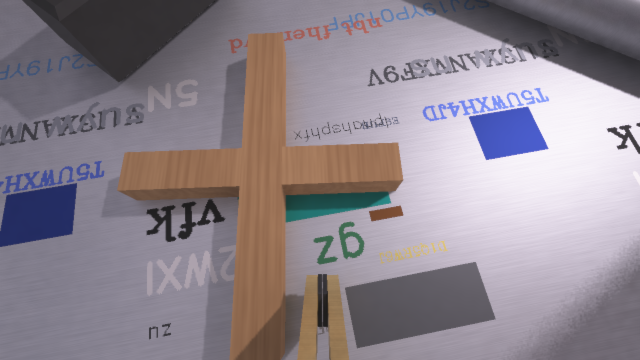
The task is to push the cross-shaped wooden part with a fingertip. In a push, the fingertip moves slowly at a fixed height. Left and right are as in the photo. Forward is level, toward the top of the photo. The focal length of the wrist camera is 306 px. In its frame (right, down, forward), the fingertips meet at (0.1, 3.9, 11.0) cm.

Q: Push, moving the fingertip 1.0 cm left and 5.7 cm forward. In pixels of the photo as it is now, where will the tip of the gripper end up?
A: (298, 145)

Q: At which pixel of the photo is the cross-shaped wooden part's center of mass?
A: (264, 172)

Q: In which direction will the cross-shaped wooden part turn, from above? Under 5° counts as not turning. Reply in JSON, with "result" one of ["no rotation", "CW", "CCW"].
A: {"result": "CCW"}

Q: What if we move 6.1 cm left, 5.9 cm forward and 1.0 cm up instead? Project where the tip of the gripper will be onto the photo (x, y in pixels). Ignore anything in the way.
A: (168, 129)

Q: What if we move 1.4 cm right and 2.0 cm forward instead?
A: (358, 233)
